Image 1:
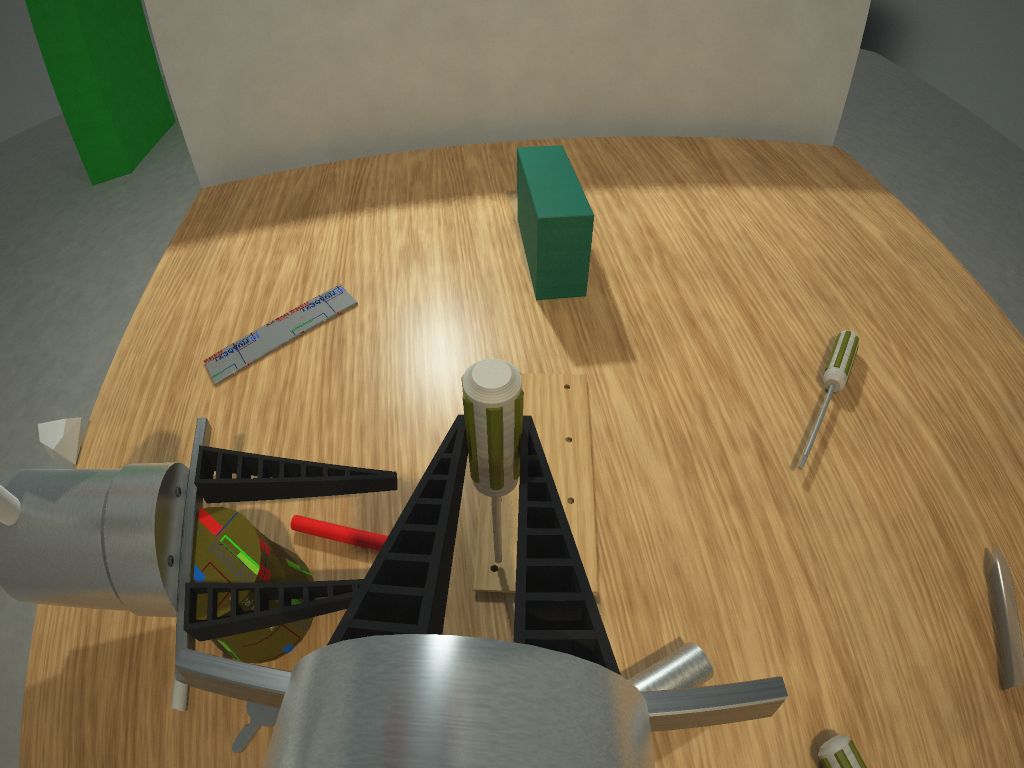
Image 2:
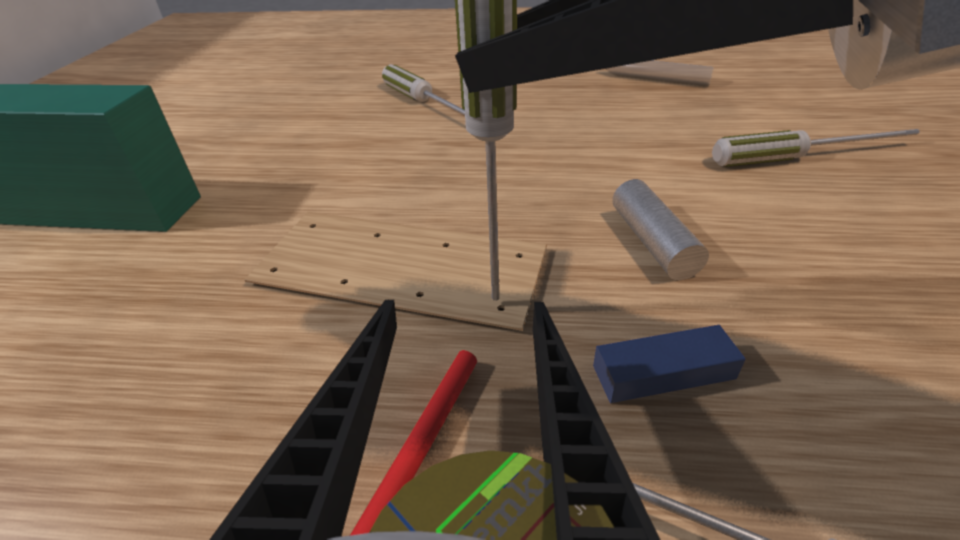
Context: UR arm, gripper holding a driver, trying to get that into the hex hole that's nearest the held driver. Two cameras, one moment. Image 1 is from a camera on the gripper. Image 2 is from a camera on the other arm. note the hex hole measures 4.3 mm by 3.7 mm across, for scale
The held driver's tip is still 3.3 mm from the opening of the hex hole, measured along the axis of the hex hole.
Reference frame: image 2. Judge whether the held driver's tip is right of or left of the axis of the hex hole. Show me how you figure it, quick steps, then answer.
Lower end at (495, 298), hex hole at (501, 308)
Gap along the axis ≈ 3.3 mm
Pushed straight in, it lands at (495, 303)
Its miss has a component of 5.4 px left
Scale that way ≈ 2.17 px/mm
Offset = 5.4 / 2.17 = 2.5 mm
Answer: Left
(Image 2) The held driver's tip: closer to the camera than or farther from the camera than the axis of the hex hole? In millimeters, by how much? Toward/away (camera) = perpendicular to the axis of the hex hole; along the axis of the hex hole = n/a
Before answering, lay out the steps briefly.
Image 2: lower end at (495, 298), hex hole at (501, 308)
Image 1: lower end at (498, 560), hex hole at (494, 568)
Let g be the gap along the axis, d the offset away from image 2's camera, and s the offset to the right in image 2
s ≈ -2.5 mm
In image 2 it looks 4.4 mm out along the axis: 0.71 g + 0.71 d + 0.01 s = 4.4
In image 1 it looks 2.6 mm across the axis (right is positive): 1.0 d + 0.09 s = 2.6
Solving: g = 3.4 mm, d = 2.8 mm
Answer: Farther, 2.8 mm
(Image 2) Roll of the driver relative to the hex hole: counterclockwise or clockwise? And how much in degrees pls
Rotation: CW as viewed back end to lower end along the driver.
Hard to tell from this view: probably between 8° clockwise and 24° counterclockwise. I'd look again from closer, or from another side.
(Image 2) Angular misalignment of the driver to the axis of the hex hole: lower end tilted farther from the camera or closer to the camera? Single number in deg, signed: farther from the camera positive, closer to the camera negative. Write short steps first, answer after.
Lower end at (495, 298)
50 mm back along its center line: (492, 206)
If it were straight, that would be at (493, 207)
The difference has a component of 1.6 px farther from the camera
At about 1.4 px/mm, that's 1.6 / 1.4 = 1.1 mm
Its back end leans asin(1.1 / 50) = 1° that way, so its lower end points closer to the camera
Answer: -1
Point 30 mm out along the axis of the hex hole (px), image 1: (491, 545)
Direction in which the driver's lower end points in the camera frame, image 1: [-0.01, 0.66, 0.75]
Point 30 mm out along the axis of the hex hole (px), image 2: (500, 257)
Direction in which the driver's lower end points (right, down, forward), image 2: [0.04, 0.78, 0.62]
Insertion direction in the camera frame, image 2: [0.04, 0.77, 0.64]
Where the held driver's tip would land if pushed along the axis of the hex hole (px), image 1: (498, 562)
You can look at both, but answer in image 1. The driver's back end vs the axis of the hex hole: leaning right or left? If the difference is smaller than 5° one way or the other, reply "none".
none
